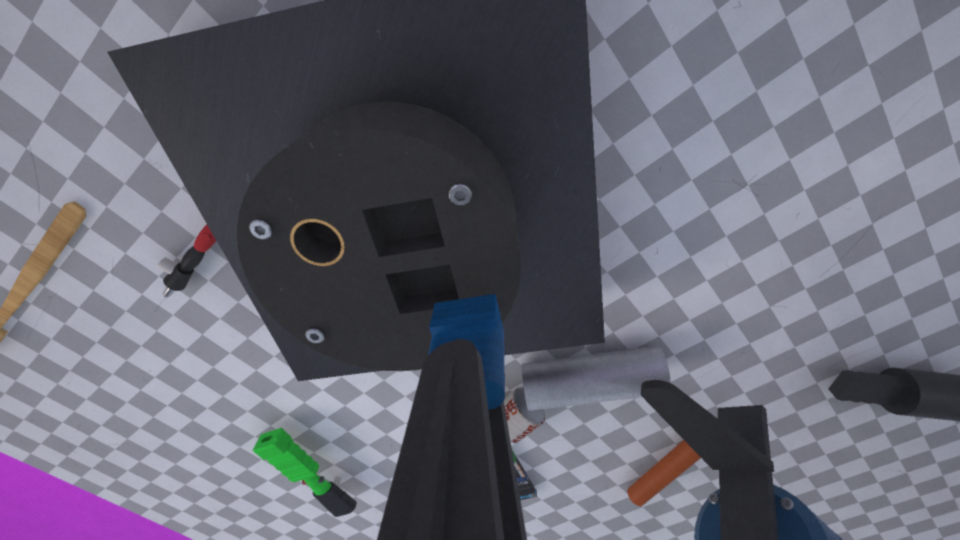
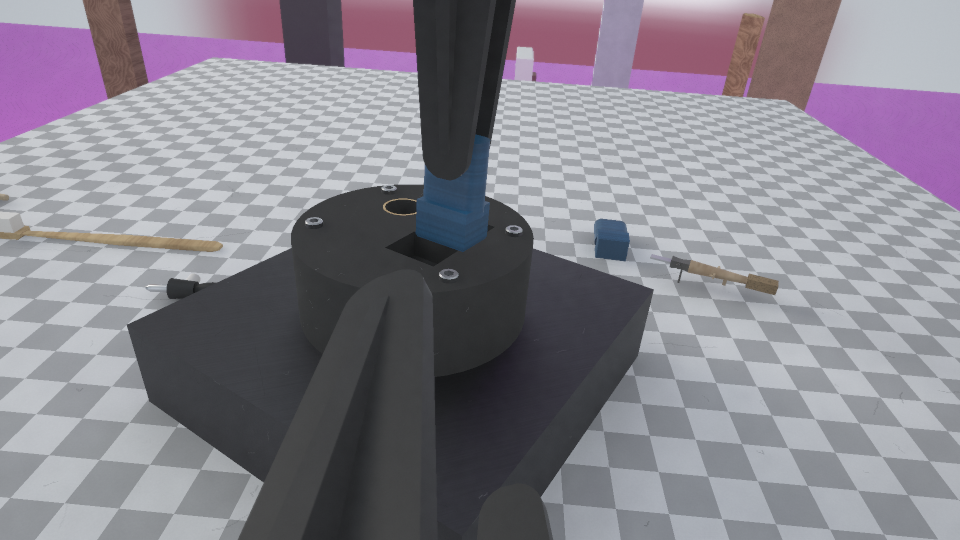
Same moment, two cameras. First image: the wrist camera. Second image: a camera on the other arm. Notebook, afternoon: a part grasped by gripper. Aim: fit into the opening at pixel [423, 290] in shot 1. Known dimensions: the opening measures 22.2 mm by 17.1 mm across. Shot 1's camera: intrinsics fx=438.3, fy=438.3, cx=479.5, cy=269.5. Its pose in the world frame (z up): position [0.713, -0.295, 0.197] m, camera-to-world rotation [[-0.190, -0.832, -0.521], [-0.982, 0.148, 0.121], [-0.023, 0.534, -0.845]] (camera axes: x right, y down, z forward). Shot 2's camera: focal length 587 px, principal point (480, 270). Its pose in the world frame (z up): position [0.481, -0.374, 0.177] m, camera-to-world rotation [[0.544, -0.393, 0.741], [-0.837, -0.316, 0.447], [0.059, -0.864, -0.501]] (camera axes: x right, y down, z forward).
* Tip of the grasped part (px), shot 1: (469, 315)
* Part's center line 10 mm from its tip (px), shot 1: (468, 335)
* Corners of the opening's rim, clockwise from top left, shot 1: (385, 274), (449, 264), (460, 305), (399, 314)
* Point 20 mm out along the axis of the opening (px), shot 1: (415, 328)
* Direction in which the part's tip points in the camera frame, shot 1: [0.04, -0.49, 0.87]
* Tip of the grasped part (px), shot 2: (451, 237)
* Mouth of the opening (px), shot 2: (423, 248)
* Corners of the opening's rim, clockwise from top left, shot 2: (384, 247), (414, 231), (461, 248), (433, 266)
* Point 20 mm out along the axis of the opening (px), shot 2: (423, 197)
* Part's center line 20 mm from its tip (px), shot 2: (454, 181)
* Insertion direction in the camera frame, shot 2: [-0.06, 0.86, 0.50]
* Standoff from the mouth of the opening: 11.4 mm
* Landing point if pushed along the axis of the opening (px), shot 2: (450, 266)
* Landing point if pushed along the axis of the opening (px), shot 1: (471, 295)
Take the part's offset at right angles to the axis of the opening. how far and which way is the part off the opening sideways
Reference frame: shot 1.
16.2 mm right
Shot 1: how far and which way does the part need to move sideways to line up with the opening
16.2 mm left
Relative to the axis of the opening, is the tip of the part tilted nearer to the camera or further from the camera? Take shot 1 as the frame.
Further
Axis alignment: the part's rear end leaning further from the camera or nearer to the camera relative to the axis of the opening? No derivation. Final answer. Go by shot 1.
Nearer
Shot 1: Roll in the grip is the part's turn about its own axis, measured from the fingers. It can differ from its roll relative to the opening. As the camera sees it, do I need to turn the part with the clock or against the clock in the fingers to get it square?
against
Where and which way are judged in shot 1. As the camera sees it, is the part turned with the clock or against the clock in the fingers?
with
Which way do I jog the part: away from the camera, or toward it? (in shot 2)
away
